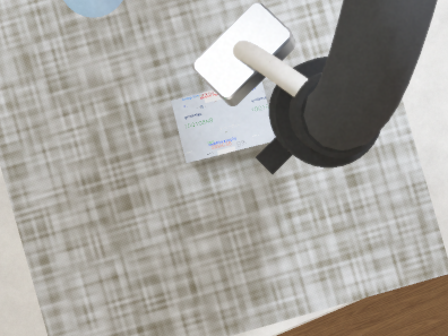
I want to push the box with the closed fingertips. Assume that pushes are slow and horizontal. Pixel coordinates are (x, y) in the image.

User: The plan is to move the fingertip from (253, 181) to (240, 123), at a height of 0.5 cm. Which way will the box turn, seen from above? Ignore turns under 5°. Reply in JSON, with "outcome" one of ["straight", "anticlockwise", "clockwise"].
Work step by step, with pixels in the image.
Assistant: In the image, it goes mostly up.
The center of mass is at (224, 121).
The push's line passes right of the center of mass.
Pushing up, right of the center of mass, turns it counterclockwise.
Answer: {"outcome": "anticlockwise"}
